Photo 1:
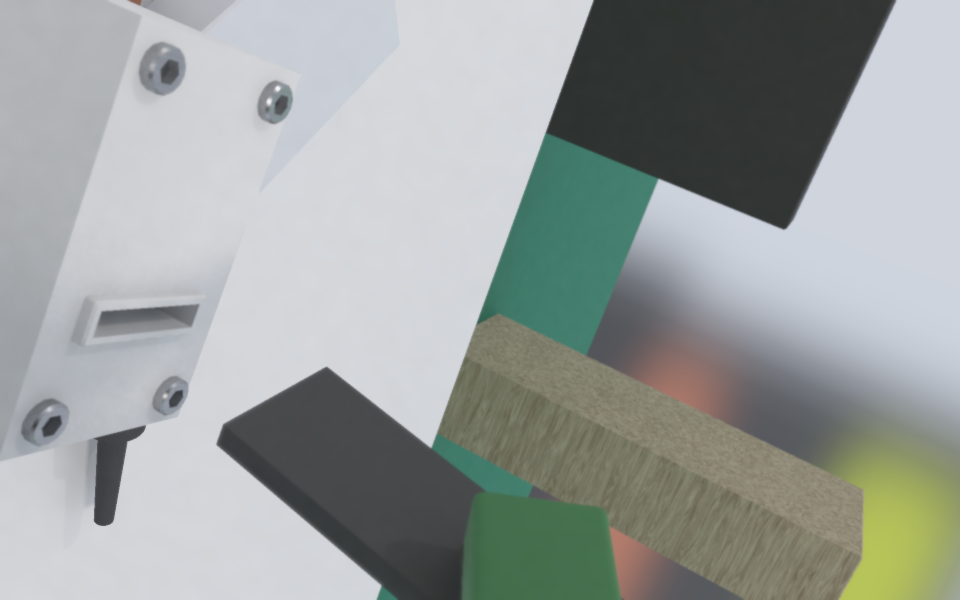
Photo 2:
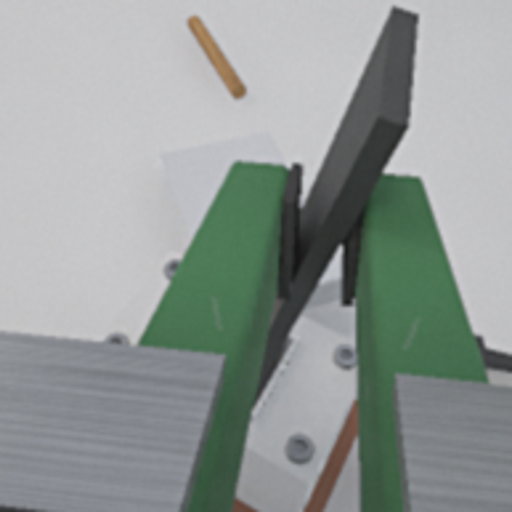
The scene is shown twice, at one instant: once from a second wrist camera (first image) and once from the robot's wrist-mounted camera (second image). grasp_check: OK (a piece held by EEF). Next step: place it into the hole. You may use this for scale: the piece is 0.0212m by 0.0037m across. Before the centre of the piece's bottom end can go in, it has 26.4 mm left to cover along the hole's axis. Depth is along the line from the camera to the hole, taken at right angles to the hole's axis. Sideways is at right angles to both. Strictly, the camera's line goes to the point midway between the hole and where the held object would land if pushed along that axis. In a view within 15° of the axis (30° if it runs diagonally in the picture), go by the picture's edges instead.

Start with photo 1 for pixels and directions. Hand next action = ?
Tilt the piece's tail end 9° toward the top of the picture and 4° toward the viewer, pivoting on its tip. Roll it 17° clockwise, as seen from its tail end. Move the piece 2 mm toward the top of the picture and 4 mm away from the viewer. Then slide it straight in.
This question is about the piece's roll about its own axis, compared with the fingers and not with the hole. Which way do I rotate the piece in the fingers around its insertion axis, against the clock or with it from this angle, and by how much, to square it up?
Against the clock, 4°
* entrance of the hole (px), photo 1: (150, 319)
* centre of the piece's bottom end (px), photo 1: (274, 402)
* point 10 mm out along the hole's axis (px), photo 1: (201, 348)
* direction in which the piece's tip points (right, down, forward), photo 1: [-0.79, -0.56, 0.26]
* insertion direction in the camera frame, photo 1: [-0.86, -0.41, 0.29]
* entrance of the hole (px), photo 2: (267, 369)
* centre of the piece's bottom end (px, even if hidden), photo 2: (265, 329)
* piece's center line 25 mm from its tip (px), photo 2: (294, 271)
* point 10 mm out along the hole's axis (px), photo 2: (269, 350)
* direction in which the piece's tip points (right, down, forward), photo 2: [-0.23, 0.59, 0.77]
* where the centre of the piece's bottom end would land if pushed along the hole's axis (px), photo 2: (258, 383)
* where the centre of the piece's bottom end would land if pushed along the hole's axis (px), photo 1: (130, 321)
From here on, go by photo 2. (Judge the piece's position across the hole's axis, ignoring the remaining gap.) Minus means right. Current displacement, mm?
2 mm
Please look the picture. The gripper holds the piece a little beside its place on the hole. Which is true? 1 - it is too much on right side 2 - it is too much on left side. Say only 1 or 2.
2
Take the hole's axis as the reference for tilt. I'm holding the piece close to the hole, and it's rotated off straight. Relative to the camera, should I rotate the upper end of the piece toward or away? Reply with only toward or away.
away
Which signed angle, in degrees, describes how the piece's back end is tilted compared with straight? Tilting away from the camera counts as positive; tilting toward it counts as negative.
-4°
